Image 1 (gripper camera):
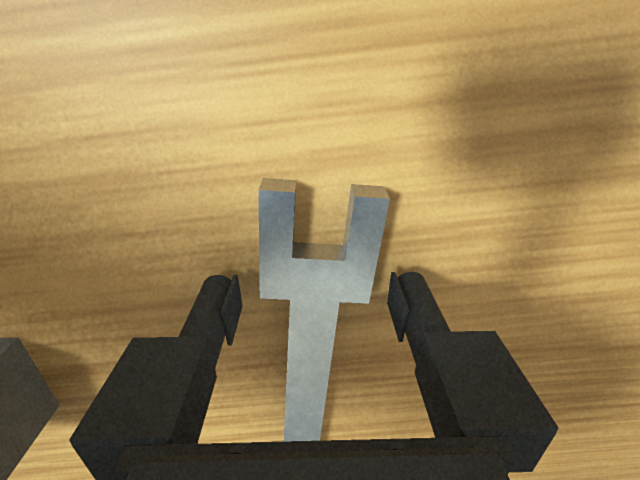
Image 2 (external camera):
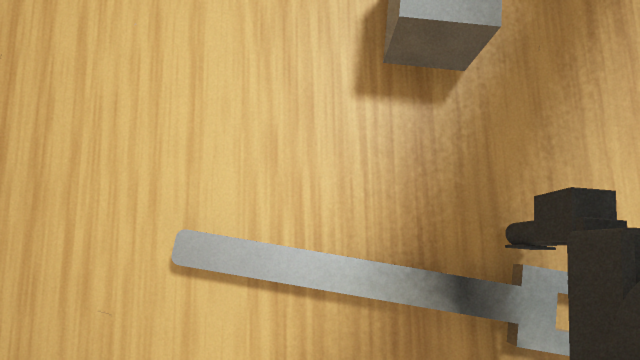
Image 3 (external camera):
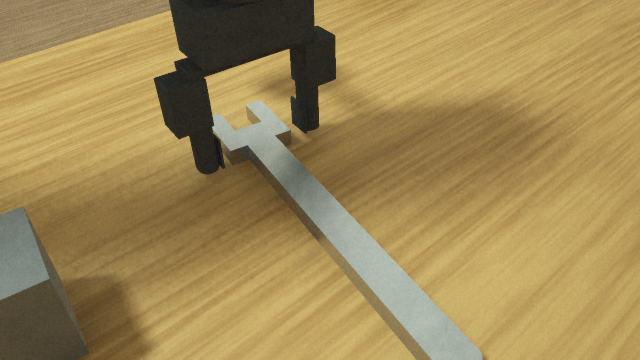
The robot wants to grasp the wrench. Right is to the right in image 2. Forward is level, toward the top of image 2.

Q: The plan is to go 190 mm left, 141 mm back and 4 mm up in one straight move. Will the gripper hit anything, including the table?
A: Yes.
